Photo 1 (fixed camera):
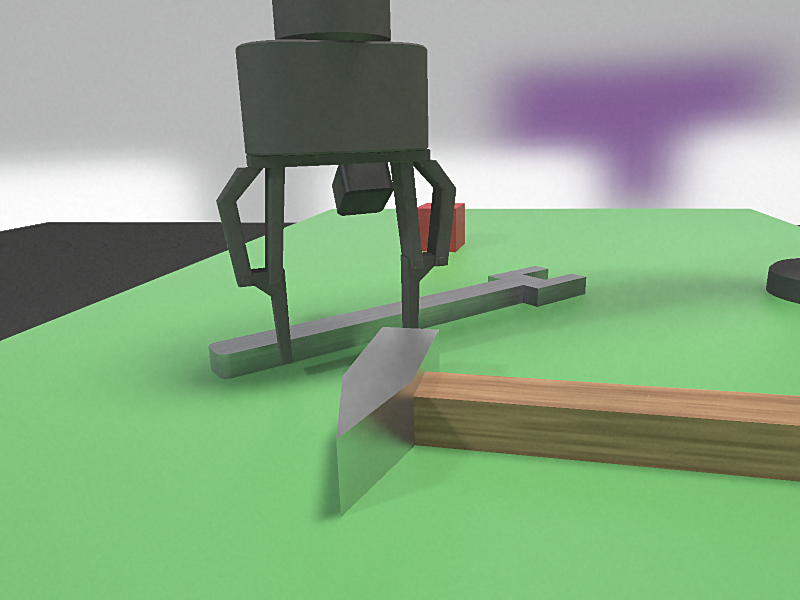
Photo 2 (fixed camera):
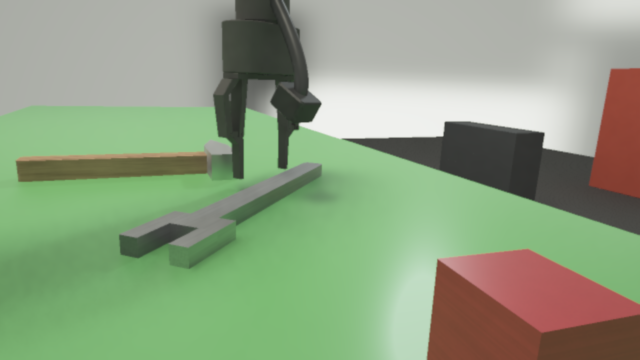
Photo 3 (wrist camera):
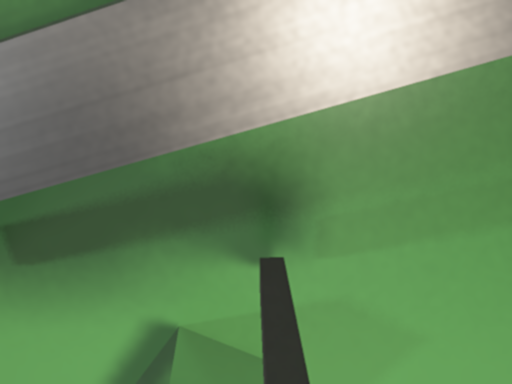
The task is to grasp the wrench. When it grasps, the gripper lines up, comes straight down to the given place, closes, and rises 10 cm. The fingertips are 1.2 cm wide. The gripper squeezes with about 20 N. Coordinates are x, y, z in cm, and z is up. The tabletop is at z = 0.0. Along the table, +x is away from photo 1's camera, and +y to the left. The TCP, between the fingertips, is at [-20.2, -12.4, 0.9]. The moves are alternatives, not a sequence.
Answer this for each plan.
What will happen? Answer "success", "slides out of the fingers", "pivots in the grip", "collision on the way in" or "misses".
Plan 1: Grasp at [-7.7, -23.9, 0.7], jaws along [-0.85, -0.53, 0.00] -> pivots in the grip
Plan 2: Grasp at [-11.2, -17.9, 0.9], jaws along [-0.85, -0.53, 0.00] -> success
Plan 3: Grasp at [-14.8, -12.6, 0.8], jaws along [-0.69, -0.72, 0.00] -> pivots in the grip
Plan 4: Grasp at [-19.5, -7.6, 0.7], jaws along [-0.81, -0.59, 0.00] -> pivots in the grip
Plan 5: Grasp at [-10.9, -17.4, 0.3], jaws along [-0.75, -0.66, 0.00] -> success
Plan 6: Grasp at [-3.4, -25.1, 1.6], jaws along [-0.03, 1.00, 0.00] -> misses
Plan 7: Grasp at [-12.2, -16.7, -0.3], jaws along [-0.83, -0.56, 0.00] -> collision on the way in
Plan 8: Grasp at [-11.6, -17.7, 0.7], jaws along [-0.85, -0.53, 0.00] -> success
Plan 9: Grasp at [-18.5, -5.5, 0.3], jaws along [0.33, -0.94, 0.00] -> collision on the way in
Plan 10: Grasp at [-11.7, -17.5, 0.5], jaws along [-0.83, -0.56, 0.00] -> success
